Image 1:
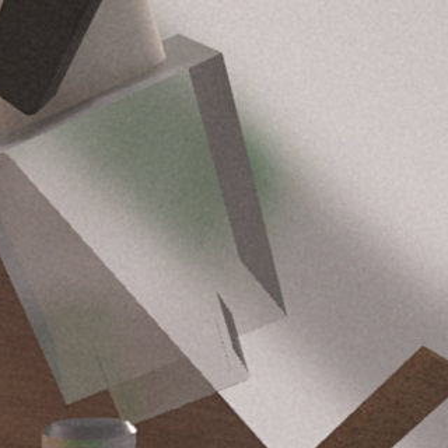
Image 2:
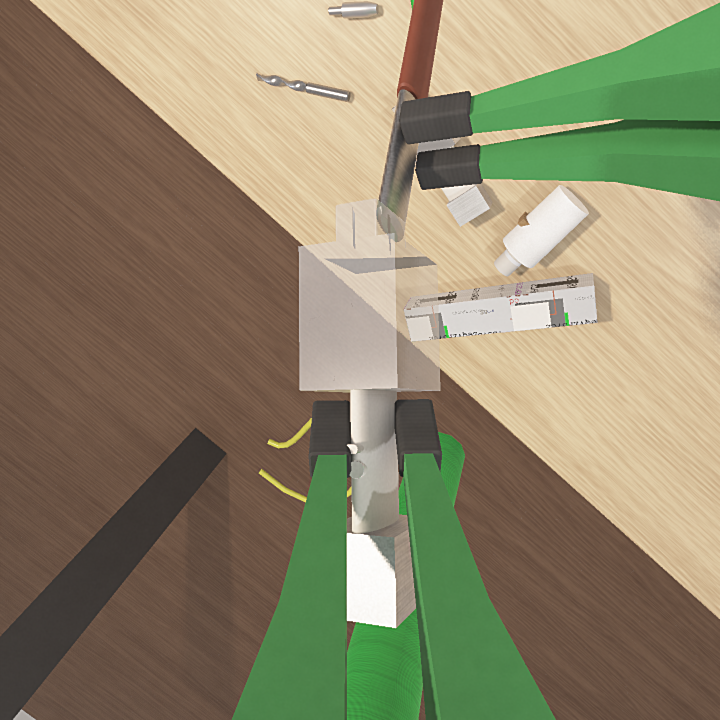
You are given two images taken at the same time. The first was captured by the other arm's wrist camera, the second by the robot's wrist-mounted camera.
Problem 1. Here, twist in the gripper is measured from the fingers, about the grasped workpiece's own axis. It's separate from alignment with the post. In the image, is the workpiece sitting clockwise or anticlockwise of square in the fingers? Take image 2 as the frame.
anticlockwise
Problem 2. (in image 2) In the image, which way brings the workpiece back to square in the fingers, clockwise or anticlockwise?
clockwise
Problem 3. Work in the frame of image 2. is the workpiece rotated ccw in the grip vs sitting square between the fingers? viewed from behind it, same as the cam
yes
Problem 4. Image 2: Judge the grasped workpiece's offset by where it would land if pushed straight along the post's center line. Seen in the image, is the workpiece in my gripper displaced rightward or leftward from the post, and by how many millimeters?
Leftward, 5 mm
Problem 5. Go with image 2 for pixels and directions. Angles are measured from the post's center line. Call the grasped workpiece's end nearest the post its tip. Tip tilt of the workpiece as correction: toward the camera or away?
As correction, the tip should be tilted 19.1° away from the camera.
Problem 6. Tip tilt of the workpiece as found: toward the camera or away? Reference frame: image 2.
As found, the tip is tilted 19.1° toward the camera.
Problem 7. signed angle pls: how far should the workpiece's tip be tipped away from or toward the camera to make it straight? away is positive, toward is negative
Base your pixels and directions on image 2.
+19.1°
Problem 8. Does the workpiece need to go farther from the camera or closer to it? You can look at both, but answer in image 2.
Farther from the camera, by 13 mm.
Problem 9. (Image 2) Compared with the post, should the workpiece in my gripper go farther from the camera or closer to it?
It should go farther from the camera.
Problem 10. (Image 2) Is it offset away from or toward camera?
Toward
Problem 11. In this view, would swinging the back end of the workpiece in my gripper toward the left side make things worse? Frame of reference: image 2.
No
